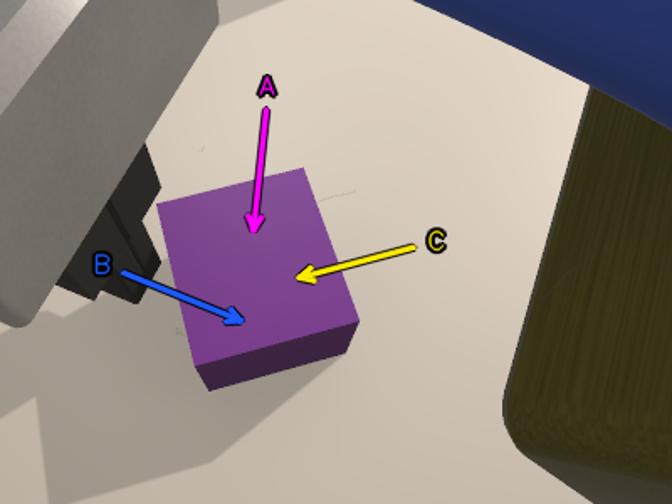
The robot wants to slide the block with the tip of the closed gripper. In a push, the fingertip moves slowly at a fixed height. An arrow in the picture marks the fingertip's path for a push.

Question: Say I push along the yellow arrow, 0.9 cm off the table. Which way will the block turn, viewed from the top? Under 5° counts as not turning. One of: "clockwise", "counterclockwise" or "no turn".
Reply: no turn
